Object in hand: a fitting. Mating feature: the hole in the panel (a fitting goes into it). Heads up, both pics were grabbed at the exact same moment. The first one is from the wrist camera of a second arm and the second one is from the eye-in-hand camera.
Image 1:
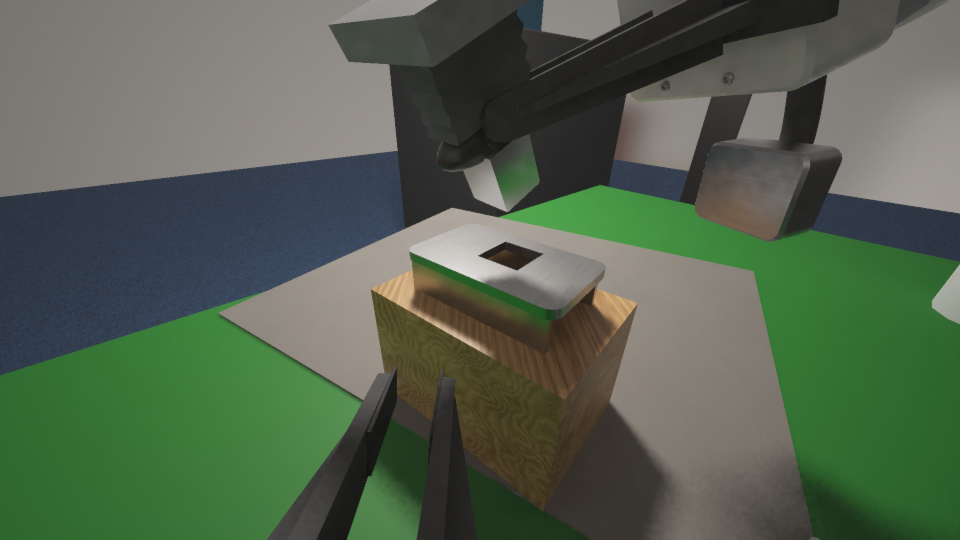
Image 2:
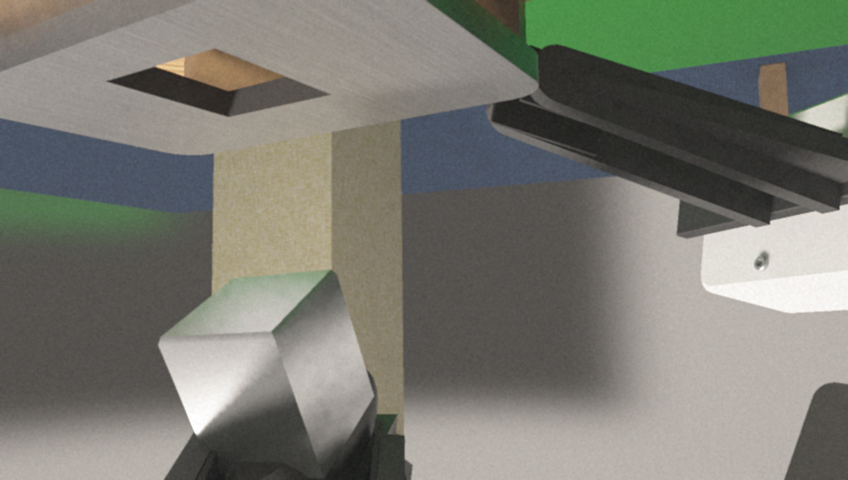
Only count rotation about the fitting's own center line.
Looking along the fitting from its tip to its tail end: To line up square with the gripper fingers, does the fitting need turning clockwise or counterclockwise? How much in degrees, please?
Counterclockwise, 19°
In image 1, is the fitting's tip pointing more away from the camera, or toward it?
Away
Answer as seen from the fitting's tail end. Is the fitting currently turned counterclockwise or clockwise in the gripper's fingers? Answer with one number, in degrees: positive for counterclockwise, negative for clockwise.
19
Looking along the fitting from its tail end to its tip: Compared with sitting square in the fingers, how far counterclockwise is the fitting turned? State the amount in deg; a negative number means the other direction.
19
